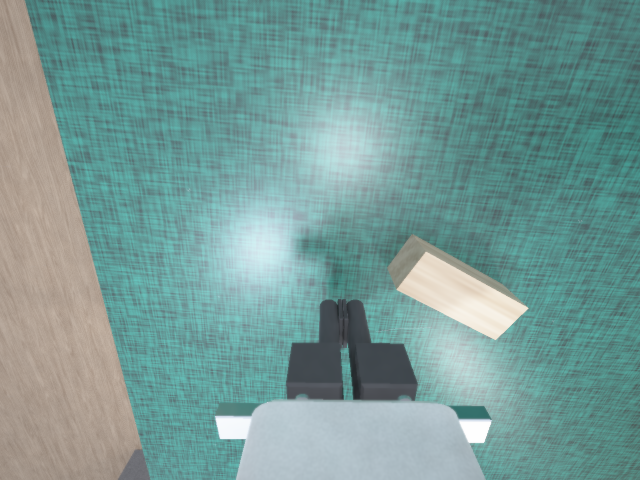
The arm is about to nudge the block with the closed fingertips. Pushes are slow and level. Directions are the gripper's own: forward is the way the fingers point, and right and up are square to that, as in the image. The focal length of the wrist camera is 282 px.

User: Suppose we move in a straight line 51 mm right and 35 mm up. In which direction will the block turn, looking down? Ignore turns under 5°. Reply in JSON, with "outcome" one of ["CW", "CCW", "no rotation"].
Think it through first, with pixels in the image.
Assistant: The push goes from [341, 312] to [441, 257].
In the image, it goes mostly right.
The center of mass is at [453, 286]. Projected to the push's height, it's at [456, 290].
The push's line passes above the center of mass.
Pushing right, above the center of mass, turns it clockwise.
Answer: {"outcome": "CW"}
